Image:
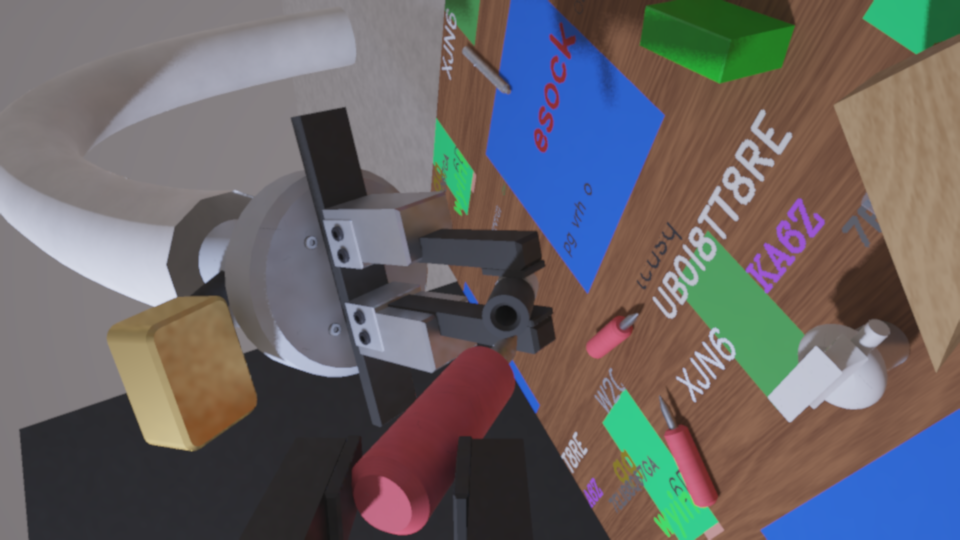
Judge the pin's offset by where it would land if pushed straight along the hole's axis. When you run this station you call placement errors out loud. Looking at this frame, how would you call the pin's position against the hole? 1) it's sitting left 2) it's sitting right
2
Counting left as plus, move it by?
4.1 mm
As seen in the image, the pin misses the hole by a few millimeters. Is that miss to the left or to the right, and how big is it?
To the right, 4.1 mm
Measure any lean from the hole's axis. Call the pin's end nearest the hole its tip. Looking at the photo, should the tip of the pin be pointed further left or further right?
It should be pointed further left.
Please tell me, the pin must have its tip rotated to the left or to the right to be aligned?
To the left.
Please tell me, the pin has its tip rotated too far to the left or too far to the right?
Too far to the right.
